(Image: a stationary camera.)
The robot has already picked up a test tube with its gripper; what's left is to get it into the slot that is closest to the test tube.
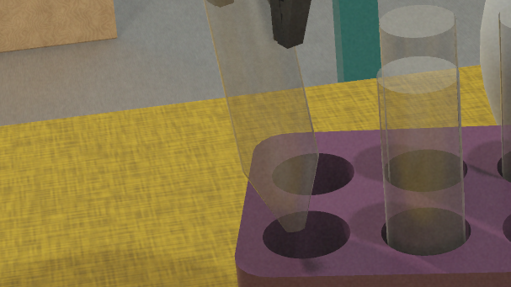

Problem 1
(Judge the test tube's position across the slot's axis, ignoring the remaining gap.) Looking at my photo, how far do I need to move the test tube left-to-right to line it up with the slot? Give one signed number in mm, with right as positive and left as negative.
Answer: +3 mm

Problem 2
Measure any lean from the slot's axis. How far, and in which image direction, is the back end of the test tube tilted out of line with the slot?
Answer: 7° to the left

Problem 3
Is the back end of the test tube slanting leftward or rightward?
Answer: It slants leftward.

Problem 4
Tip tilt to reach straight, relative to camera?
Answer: 15° away from the camera.

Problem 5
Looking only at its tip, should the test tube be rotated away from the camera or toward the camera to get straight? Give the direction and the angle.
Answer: Away from the camera, 15°

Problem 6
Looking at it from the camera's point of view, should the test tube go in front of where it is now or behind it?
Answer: behind

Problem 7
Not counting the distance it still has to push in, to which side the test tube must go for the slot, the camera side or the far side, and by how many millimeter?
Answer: To the far side, 2 mm.
